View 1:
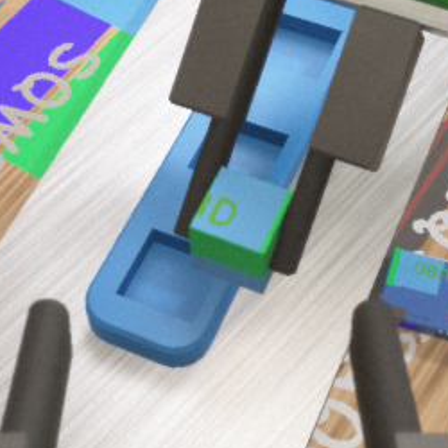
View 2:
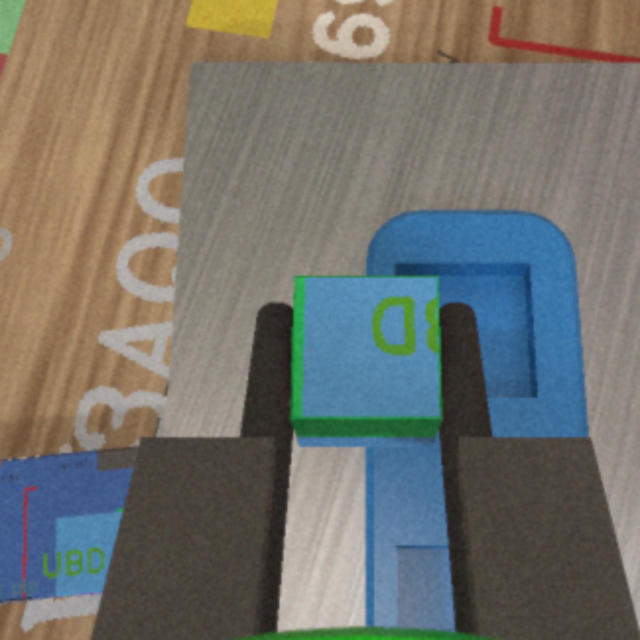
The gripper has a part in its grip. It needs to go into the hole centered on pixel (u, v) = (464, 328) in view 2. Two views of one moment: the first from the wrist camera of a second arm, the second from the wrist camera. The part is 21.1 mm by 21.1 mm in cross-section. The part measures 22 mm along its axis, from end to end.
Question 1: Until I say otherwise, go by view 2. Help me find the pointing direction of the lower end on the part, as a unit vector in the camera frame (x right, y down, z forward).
[0.00, 0.39, 0.92]
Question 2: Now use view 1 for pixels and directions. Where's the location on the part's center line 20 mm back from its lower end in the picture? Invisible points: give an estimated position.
(242, 212)
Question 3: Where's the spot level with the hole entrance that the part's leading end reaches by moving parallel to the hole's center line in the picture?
(242, 264)
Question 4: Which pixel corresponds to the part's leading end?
(242, 251)
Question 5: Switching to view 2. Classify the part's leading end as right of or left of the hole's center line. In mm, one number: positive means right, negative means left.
-17
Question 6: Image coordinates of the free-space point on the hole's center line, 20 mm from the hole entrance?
(476, 294)
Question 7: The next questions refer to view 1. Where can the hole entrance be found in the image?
(172, 274)
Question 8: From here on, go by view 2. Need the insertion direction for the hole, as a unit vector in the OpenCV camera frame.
[0.00, 0.36, 0.93]
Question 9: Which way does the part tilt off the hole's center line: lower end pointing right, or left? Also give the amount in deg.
0 deg
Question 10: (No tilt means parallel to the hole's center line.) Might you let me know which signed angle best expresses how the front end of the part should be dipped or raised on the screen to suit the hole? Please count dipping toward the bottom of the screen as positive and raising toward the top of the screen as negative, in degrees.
-2°
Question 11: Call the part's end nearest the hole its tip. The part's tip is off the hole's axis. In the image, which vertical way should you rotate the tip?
Up
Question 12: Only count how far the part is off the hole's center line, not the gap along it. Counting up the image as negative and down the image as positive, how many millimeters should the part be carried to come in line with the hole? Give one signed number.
-11 mm
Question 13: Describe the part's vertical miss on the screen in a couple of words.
Too far down
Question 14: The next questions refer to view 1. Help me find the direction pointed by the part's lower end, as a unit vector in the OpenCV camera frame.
[0.03, 0.54, 0.84]
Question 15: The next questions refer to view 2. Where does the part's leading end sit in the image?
(366, 381)
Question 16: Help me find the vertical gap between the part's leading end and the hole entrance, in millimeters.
7 mm
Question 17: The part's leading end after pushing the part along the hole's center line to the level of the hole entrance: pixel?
(366, 391)
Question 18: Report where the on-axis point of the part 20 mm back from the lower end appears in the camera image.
(366, 348)
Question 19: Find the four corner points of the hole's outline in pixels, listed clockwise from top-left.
(394, 262), (530, 262), (538, 397), (395, 397)
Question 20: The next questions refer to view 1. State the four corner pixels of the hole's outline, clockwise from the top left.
(152, 227), (227, 255), (192, 324), (115, 293)
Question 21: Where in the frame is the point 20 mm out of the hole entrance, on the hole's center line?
(168, 236)
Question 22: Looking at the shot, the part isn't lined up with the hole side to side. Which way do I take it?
Left
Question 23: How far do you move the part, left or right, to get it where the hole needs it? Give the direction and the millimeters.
20 mm left
